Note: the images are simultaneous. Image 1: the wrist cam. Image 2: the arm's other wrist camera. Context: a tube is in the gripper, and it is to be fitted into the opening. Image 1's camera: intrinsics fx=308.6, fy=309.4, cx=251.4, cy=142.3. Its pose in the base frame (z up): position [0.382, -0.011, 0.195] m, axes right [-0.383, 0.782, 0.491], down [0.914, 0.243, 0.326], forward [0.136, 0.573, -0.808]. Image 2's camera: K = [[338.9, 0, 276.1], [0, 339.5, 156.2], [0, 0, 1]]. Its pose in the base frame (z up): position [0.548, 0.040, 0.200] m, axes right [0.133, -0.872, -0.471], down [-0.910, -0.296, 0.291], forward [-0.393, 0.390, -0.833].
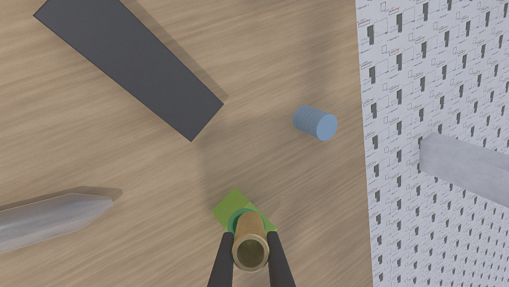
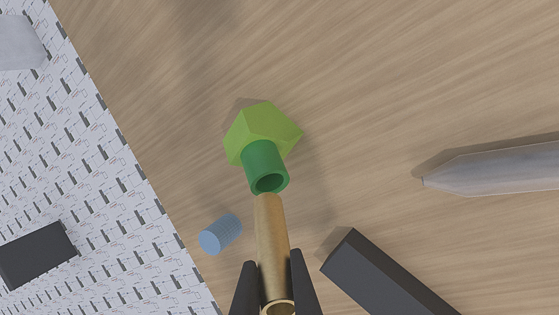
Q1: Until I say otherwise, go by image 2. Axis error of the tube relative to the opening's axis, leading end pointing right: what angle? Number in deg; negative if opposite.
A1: 8
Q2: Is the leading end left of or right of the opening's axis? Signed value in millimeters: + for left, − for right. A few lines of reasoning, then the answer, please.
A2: Leading end at x=267, y=203, opening at x=270, y=184
Gap along the axis ≈ 10.8 mm
Pushed straight in, it lands at x=261, y=187
Its miss has a component of 9.2 px left
Scale that way ≈ 1.81 px/mm
Offset = 9.2 / 1.81 = 5.1 mm
Final answer: 5.1
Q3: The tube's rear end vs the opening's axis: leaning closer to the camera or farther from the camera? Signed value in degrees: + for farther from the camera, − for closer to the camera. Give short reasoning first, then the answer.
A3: If it were straight, the tube would be seen about 58° from end-on
It's seen about 44° from end-on
Its rear end leans 58 - 44 = 14° closer to the camera, so its leading end points farther from the camera
Final answer: -14
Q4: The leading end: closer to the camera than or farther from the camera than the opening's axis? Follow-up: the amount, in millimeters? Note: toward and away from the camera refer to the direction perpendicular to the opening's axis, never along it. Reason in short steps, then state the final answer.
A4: Leading end at x=267, y=203, opening at x=270, y=184
Gap along the axis ≈ 10.8 mm
Pushed straight in, it lands at x=261, y=187
Its miss has a component of 0.4 px farther from the camera
Scale that way ≈ 1.04 px/mm
Offset = 0.4 / 1.04 = 0.4 mm
Final answer: farther, 0.4 mm
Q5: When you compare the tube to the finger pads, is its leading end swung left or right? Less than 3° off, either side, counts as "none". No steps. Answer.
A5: none
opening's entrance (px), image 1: x=244, y=226
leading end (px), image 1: x=250, y=224
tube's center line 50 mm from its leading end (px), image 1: x=250, y=246
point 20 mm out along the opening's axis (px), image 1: x=239, y=224
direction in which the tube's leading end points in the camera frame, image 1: [-0.01, 0.07, 1.00]
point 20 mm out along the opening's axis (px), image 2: x=281, y=213
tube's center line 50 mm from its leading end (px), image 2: x=277, y=286
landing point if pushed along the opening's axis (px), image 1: x=252, y=225
